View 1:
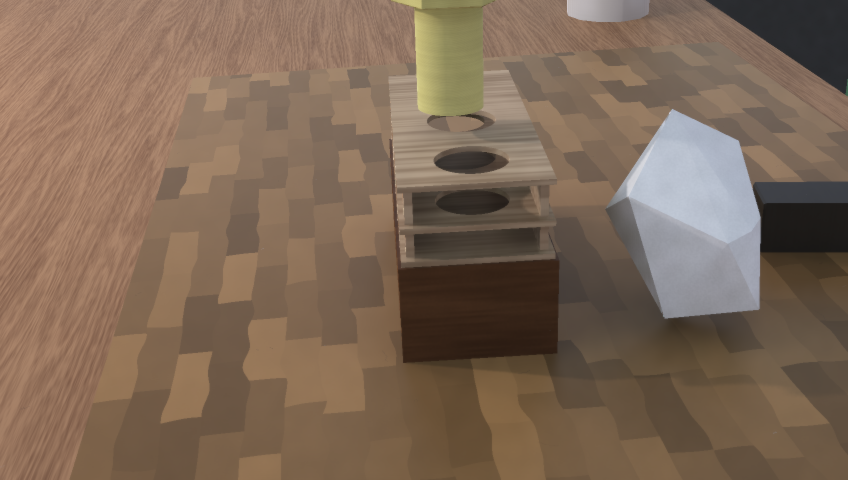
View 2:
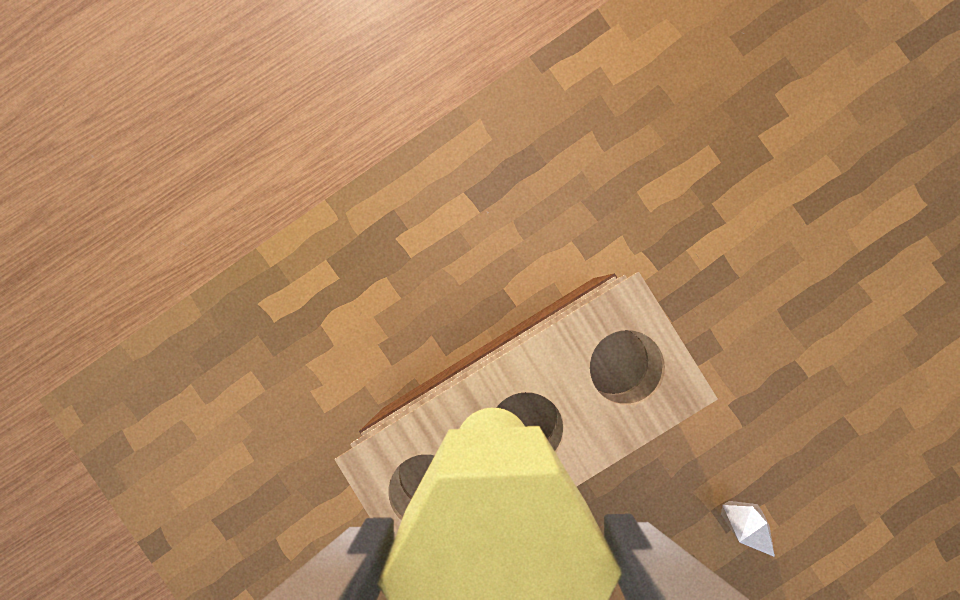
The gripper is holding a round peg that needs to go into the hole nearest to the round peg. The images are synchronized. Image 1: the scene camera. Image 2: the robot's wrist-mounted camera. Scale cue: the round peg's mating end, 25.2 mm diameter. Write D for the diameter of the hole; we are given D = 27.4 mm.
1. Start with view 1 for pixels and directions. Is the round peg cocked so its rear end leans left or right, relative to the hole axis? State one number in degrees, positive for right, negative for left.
0
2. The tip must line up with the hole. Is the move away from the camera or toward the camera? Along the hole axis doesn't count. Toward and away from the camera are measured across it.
Away
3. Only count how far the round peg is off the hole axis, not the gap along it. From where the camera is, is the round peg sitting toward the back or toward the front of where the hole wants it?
front
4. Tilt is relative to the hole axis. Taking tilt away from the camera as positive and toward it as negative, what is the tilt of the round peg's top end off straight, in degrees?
+2°
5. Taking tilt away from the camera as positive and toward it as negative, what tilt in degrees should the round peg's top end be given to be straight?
-2°
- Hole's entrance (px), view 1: [461, 120]
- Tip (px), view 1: [450, 106]
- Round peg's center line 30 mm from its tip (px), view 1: [448, 27]
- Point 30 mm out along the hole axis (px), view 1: [459, 45]
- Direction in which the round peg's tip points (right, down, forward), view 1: [0.03, 0.91, 0.41]
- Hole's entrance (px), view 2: [526, 429]
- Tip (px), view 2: [492, 444]
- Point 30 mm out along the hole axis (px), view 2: [534, 463]
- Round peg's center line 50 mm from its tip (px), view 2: [497, 527]
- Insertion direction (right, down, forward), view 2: [0.00, 0.01, 1.00]
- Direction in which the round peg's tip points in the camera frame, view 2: [-0.02, 0.02, 1.00]
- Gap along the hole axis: 9.8 mm
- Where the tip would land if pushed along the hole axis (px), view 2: [492, 435]
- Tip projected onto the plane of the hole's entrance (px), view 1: [451, 130]
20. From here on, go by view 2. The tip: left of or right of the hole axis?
Left
